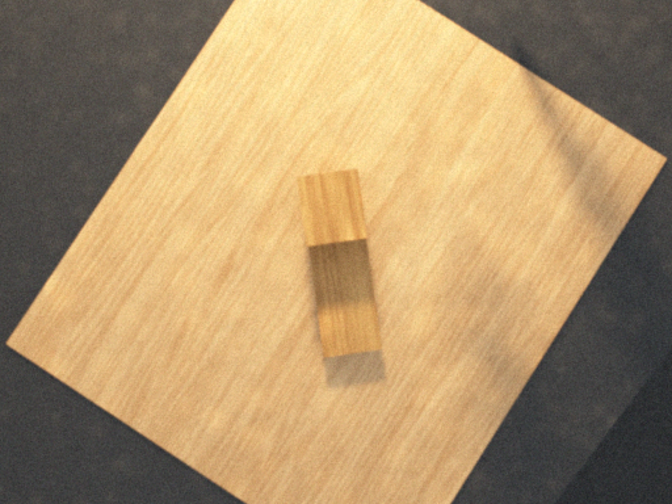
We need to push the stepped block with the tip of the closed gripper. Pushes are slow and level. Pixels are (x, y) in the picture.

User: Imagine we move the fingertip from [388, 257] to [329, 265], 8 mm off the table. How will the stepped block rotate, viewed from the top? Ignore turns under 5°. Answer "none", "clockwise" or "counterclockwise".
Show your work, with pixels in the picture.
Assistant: In the picture, it goes mostly left.
The center of mass is at [337, 240].
The push's line passes below the center of mass.
Pushing left, below the center of mass, turns it clockwise.
Answer: clockwise
